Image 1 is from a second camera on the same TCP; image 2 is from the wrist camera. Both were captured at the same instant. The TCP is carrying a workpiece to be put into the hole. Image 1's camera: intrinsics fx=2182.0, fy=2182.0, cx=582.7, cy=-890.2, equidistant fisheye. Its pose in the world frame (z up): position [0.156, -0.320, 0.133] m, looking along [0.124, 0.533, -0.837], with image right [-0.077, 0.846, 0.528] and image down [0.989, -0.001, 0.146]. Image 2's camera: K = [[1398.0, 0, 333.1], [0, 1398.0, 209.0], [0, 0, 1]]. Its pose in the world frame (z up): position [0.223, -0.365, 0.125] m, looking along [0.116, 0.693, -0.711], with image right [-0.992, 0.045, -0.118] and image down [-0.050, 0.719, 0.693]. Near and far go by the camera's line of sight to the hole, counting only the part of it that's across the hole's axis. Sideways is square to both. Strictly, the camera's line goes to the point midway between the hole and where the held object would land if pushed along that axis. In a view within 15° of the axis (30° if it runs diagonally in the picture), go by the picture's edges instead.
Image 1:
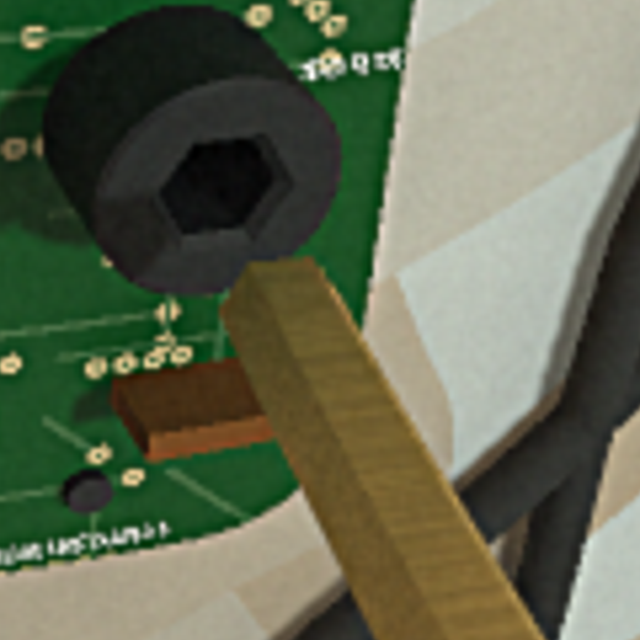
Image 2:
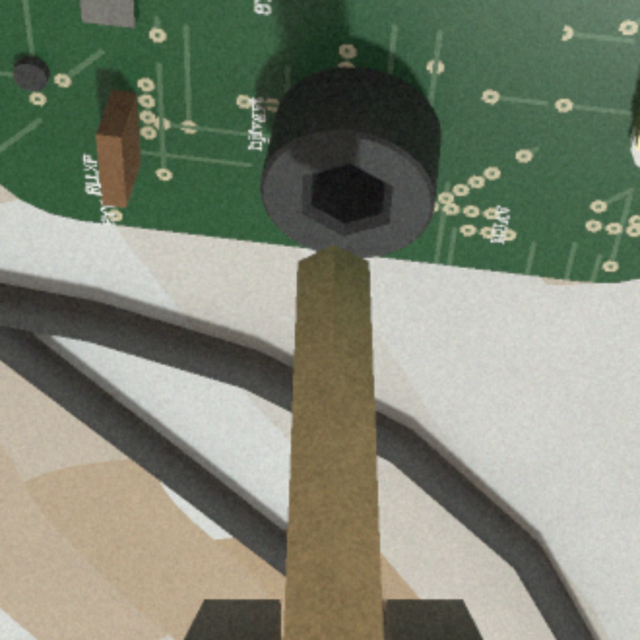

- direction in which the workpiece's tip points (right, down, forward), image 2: [0.00, -0.55, 0.83]
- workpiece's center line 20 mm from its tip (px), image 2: (333, 433)
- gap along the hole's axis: 0.011 m
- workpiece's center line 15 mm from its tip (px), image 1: (353, 446)
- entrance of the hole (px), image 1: (223, 194)
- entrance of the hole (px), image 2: (346, 200)
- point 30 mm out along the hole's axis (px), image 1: (468, 501)
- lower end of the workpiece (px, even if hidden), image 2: (333, 275)
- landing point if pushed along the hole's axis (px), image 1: (199, 196)
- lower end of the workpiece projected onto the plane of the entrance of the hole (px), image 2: (347, 188)

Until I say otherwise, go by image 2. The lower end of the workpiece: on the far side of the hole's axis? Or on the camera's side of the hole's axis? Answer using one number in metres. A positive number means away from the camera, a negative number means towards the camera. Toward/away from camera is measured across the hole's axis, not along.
-0.002

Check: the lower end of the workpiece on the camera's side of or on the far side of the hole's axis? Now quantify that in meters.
0.002 m to the camera's side

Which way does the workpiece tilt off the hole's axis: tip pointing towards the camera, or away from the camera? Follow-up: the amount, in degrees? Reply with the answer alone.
12° away

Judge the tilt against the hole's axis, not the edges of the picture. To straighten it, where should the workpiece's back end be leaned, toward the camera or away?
It should be leaned away from the camera.
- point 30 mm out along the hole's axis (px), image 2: (303, 465)
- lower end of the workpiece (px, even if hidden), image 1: (278, 301)

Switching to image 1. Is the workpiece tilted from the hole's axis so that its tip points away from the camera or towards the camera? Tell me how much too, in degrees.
11° away
